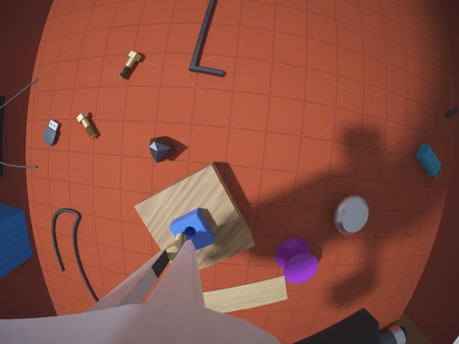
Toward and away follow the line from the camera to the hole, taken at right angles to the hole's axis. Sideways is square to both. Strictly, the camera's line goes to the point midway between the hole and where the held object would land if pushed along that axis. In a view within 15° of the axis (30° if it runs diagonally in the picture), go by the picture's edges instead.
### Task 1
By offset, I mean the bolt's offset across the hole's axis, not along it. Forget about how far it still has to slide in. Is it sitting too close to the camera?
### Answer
No
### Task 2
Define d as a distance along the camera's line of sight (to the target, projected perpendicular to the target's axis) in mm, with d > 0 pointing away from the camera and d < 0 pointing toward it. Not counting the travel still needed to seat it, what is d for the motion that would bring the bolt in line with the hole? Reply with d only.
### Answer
-5.2
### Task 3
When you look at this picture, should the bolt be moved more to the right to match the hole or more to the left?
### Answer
right
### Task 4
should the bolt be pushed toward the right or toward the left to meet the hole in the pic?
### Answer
toward the right
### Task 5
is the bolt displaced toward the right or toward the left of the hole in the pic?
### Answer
toward the left
